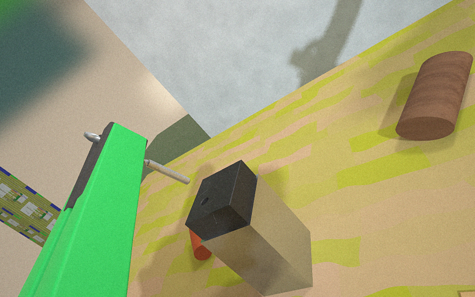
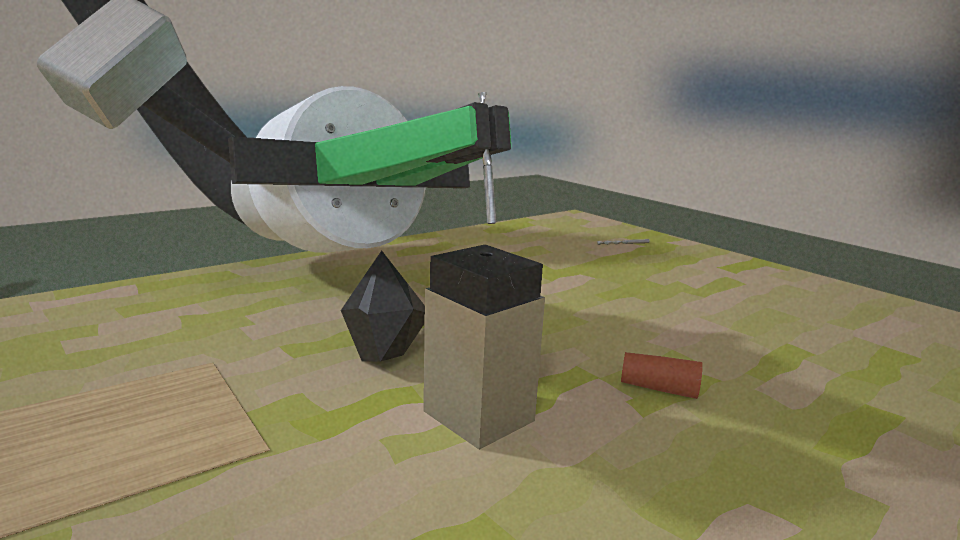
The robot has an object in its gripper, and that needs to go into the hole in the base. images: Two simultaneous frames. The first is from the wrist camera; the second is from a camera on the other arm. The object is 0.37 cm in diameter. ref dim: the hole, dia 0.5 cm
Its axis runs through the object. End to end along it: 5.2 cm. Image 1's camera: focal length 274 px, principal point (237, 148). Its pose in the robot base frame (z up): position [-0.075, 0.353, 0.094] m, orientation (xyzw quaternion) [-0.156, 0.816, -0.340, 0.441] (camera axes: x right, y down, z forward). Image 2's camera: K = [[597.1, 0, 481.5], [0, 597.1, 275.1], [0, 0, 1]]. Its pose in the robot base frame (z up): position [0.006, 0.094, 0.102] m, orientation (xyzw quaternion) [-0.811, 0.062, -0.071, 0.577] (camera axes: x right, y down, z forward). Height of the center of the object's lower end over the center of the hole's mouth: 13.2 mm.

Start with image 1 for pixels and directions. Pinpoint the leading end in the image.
(188, 181)
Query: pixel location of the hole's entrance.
(204, 201)
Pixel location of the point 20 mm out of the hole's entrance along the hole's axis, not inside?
(177, 175)
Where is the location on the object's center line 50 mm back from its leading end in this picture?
(88, 135)
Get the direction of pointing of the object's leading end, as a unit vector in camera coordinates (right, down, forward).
[0.72, 0.44, 0.54]
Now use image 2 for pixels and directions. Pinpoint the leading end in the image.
(491, 223)
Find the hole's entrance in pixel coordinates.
(486, 254)
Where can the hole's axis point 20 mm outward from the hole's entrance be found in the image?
(488, 206)
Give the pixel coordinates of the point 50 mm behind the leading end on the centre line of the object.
(482, 97)
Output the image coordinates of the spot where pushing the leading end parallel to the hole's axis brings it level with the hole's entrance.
(490, 255)
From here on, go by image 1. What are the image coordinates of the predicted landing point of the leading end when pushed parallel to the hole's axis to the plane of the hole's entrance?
(205, 197)
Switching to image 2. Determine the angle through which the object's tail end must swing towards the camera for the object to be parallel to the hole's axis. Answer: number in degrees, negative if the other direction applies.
16.7
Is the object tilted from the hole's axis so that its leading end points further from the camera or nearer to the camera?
nearer
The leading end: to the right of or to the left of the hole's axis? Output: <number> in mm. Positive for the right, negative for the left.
2
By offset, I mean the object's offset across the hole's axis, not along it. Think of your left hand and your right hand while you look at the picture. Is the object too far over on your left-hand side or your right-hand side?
It's too far over on the right-hand side.
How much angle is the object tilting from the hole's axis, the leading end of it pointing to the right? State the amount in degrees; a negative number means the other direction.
7.1
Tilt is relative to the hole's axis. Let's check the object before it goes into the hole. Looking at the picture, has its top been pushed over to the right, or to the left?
Left
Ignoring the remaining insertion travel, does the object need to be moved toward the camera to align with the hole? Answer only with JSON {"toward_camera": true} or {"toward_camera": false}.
{"toward_camera": false}
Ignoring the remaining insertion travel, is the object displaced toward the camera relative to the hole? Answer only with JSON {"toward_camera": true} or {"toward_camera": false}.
{"toward_camera": true}
